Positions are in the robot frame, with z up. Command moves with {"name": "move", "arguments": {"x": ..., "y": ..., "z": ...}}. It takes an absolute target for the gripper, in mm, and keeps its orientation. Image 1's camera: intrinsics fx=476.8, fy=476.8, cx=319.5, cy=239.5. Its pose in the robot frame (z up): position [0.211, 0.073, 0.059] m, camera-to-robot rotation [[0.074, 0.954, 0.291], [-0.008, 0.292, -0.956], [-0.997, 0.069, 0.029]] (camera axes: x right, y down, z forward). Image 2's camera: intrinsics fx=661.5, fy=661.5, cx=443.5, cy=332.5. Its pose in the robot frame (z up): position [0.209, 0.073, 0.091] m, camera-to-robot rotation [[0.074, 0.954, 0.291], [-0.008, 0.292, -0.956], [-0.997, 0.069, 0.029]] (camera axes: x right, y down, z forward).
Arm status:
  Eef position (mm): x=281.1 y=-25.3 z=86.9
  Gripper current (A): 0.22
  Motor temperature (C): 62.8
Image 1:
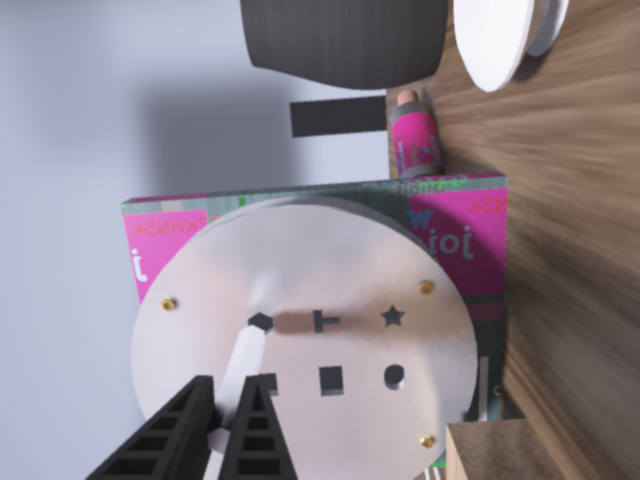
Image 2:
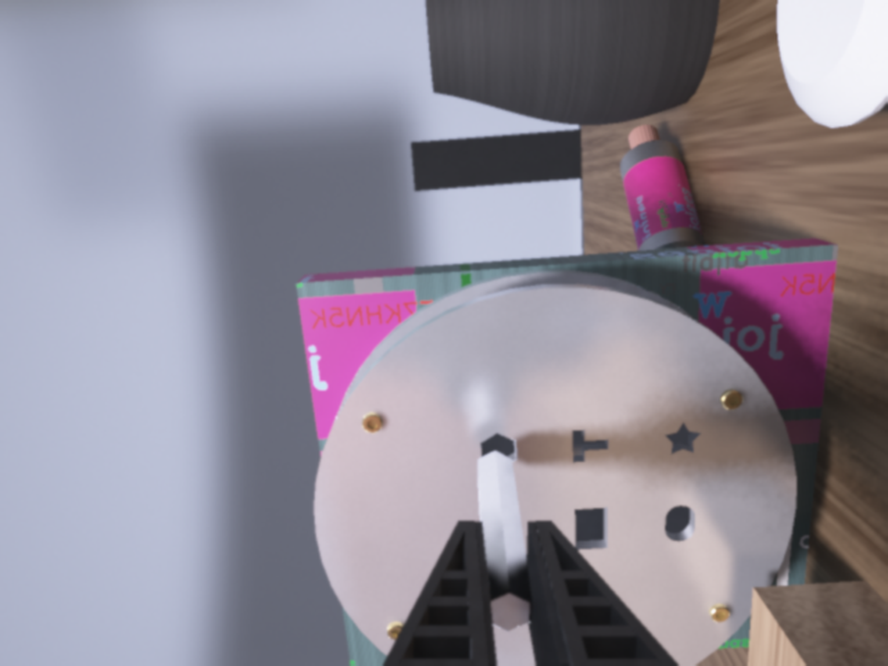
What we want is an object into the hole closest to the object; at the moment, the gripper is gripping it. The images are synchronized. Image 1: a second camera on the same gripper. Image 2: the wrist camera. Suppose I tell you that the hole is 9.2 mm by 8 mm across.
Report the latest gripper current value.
0.22 A

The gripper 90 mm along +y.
{"name": "move", "arguments": {"x": 281.1, "y": 64.7, "z": 86.9}}
